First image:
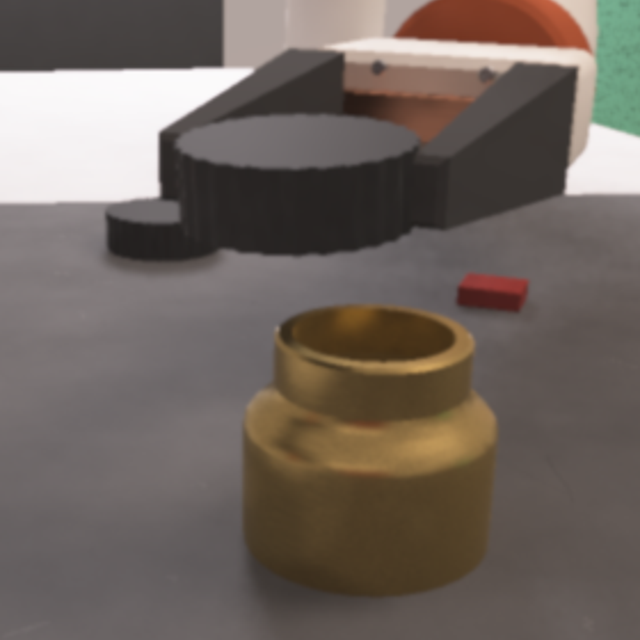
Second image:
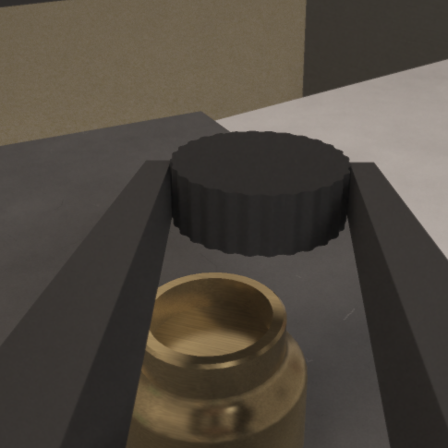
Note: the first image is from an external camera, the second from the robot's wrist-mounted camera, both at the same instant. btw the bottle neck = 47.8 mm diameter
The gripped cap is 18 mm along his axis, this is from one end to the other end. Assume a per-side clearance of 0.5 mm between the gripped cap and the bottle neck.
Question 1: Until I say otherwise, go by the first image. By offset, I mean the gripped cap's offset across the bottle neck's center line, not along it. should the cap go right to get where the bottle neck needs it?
yes
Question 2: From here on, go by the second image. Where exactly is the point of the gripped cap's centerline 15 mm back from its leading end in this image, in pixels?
(260,168)
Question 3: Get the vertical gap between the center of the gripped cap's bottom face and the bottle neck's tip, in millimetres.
29 mm
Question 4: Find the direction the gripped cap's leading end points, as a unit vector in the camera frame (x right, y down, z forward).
[-0.03, 0.90, 0.43]
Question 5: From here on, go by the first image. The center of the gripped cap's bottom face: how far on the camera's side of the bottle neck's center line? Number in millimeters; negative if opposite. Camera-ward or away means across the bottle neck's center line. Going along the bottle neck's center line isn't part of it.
7
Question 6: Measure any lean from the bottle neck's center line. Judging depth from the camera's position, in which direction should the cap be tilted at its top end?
Away from the camera's position
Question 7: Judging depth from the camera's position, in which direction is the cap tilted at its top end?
Toward the camera's position
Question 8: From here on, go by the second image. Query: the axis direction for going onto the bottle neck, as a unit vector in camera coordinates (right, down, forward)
[-0.01, 0.88, 0.48]
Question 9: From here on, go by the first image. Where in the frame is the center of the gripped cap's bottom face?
(299,219)
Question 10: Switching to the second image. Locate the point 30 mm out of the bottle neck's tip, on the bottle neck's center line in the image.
(207,230)
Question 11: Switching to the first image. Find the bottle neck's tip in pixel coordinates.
(374,333)
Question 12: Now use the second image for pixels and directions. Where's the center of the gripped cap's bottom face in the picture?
(259,214)
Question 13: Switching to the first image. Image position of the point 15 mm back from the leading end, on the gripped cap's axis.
(298,153)
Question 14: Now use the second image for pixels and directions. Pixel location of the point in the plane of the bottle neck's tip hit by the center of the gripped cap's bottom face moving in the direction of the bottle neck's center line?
(259,291)
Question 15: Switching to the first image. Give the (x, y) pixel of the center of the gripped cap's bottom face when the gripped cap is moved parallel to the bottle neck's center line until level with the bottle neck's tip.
(297,341)
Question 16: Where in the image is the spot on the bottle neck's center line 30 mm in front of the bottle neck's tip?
(379,210)
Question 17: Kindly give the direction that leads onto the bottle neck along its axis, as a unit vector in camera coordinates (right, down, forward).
[-0.02, 0.93, 0.36]
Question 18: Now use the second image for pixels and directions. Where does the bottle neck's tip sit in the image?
(210,313)
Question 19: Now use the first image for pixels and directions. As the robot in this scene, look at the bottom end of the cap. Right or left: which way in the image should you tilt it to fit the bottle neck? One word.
left
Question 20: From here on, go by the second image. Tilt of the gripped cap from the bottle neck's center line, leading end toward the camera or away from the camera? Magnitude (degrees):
toward, 3°
